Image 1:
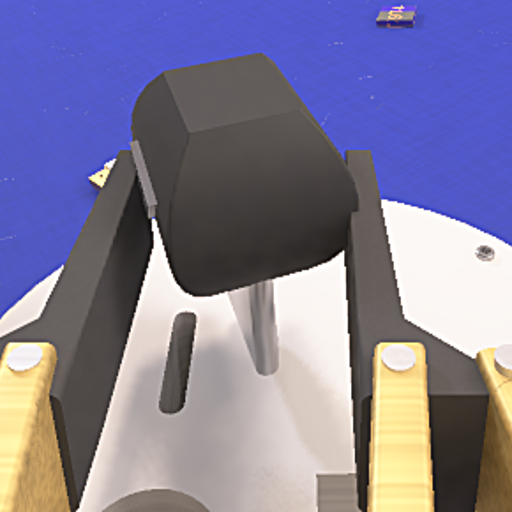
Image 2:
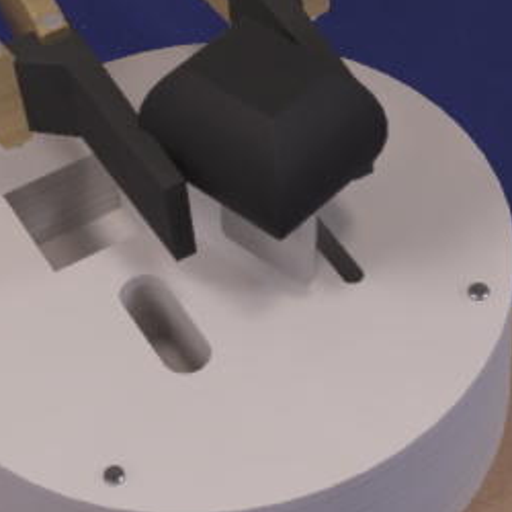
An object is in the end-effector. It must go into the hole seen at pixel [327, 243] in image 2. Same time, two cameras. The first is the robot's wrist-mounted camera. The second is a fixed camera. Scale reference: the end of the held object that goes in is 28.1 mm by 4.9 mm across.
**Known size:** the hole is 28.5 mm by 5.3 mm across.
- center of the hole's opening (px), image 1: (179,359)
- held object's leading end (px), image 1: (252,328)
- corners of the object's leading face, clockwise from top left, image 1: (226,291), (246,286), (281,370), (258,377)
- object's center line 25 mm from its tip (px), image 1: (242,234)
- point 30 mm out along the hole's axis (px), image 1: (168,247)
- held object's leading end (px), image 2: (268,254)
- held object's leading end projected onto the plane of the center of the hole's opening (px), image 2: (271,274)
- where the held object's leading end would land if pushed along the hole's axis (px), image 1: (253,354)
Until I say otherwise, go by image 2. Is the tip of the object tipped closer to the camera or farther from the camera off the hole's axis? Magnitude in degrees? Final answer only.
1.1° closer
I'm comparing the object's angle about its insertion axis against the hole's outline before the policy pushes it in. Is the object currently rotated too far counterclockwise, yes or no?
Yes.
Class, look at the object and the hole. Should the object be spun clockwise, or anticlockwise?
clockwise
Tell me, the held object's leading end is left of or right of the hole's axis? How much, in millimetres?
14 mm left
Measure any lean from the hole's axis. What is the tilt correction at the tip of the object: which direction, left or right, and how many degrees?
Right, 2.2°
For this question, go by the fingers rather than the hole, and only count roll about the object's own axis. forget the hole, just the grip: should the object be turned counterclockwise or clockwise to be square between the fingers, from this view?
clockwise
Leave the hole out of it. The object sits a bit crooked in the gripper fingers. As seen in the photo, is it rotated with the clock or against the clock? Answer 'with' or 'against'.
against
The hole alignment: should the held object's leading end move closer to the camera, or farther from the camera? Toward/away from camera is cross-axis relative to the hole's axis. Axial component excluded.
farther
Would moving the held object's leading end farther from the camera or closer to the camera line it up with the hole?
farther
